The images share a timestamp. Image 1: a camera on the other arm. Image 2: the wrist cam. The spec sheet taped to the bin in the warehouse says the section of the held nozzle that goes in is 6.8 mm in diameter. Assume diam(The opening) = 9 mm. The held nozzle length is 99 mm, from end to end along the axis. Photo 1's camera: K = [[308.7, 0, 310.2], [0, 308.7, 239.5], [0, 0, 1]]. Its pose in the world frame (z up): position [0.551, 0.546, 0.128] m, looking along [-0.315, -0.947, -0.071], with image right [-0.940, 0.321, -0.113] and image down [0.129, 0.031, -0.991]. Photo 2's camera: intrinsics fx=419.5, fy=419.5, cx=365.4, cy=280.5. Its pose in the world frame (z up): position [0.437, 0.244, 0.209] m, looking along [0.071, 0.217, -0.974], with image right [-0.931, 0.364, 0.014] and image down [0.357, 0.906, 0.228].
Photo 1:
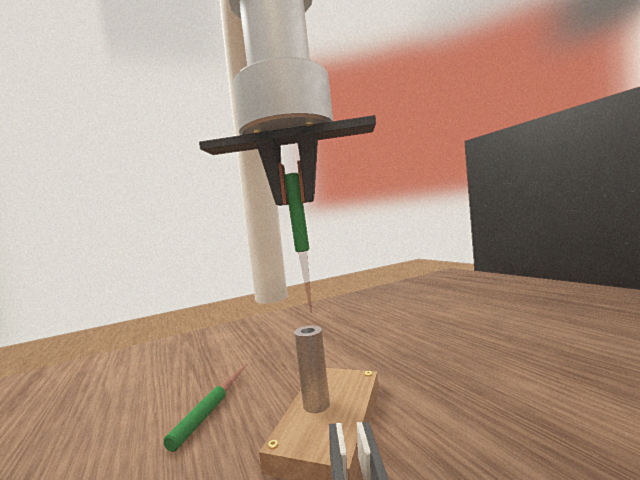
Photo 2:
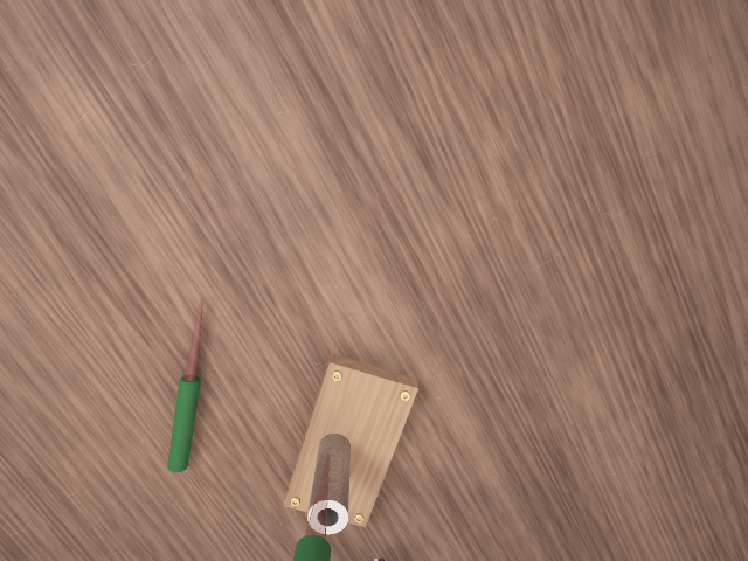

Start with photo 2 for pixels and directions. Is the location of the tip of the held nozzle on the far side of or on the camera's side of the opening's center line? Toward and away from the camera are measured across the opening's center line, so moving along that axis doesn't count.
camera's side
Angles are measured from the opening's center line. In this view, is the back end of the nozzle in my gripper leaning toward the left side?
Yes
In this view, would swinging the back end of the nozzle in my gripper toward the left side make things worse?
Yes
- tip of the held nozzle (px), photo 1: (311,312)
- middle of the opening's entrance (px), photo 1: (307,330)
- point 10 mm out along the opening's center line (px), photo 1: (306,314)
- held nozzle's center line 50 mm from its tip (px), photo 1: (301,243)
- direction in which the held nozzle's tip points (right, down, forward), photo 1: [0.14, 0.99, 0.05]
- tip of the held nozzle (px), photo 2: (328,454)
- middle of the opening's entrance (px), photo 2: (328,517)
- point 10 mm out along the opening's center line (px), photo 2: (326,537)
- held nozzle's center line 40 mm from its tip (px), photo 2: (315,534)
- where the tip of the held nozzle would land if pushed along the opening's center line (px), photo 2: (328,452)
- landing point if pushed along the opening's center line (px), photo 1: (311,314)
